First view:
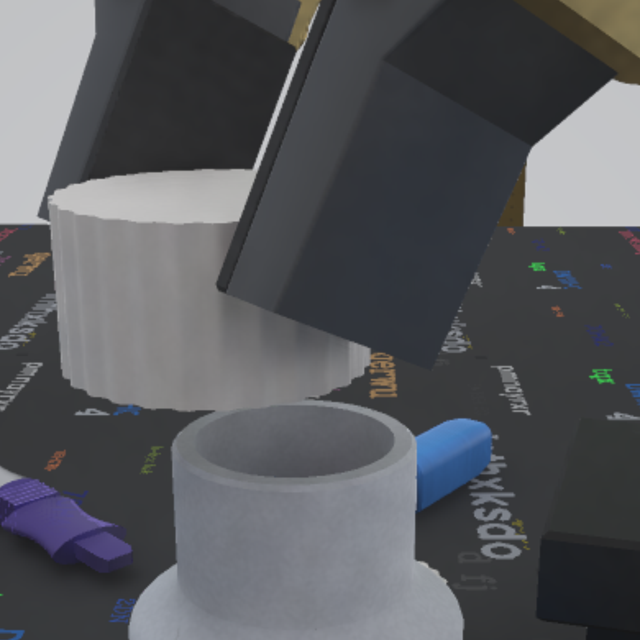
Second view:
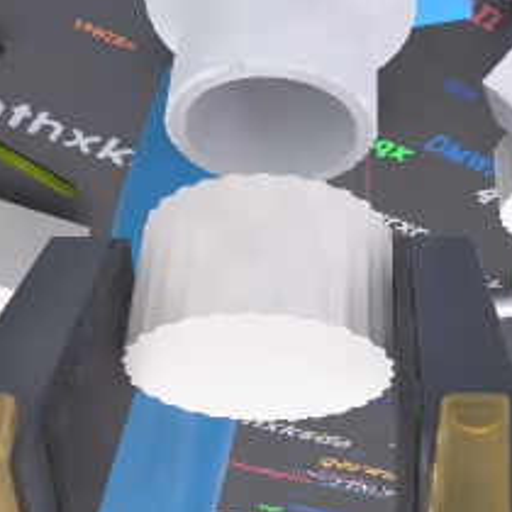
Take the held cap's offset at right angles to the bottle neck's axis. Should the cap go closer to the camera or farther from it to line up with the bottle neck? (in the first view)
Farther
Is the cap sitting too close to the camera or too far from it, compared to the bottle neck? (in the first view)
Too close
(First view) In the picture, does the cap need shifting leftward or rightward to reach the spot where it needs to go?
It needs shifting rightward.
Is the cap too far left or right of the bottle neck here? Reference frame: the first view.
left
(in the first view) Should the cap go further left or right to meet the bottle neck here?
right
